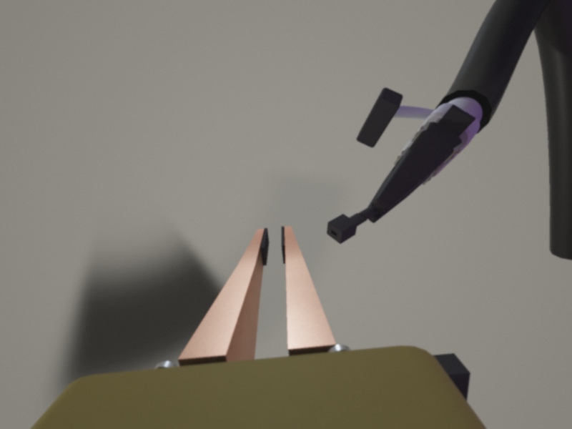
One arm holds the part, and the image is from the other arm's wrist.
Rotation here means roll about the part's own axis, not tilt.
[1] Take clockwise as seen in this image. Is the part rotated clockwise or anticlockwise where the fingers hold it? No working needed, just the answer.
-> anticlockwise
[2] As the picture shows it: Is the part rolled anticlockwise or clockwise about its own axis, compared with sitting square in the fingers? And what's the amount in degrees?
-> anticlockwise, 22°
